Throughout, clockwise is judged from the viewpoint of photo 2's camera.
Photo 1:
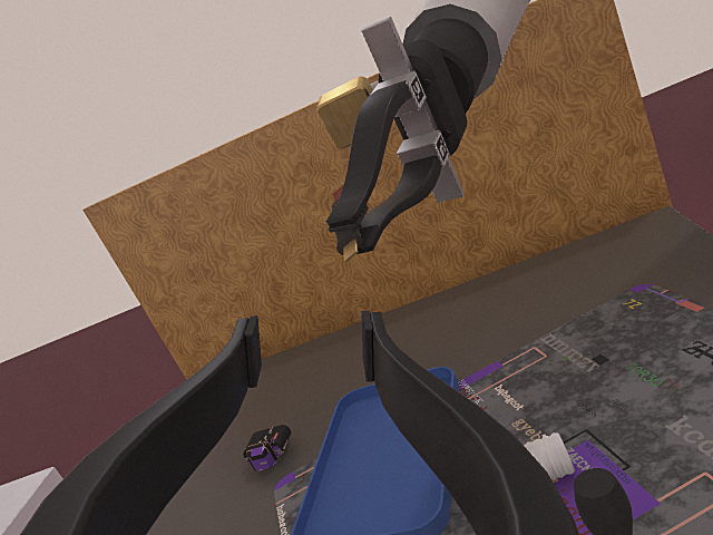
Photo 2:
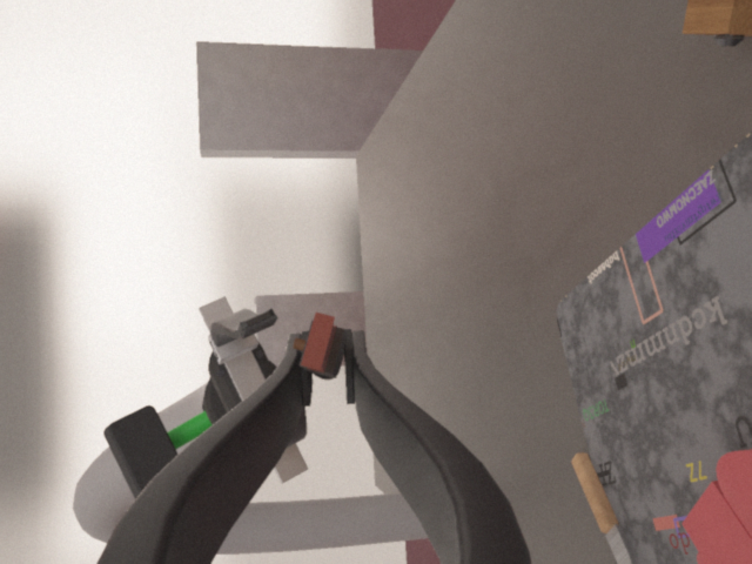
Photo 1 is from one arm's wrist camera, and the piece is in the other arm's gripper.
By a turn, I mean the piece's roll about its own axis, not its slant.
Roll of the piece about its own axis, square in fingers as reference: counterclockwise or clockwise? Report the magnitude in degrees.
Clockwise, 17 degrees

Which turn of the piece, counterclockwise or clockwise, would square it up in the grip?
Counterclockwise

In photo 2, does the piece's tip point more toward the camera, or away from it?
Away
